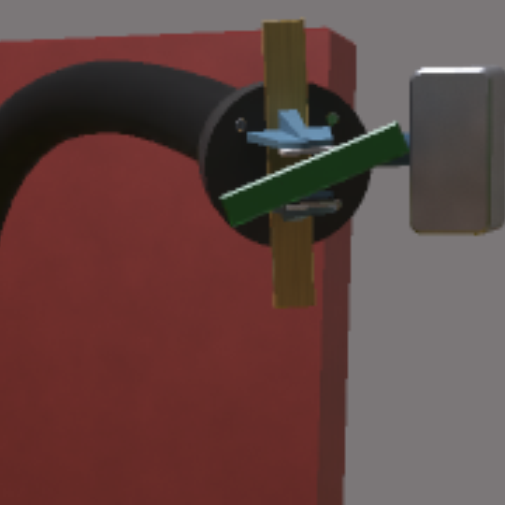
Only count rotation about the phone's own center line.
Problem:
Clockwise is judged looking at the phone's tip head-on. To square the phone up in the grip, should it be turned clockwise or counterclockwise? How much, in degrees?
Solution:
Clockwise, 20 degrees
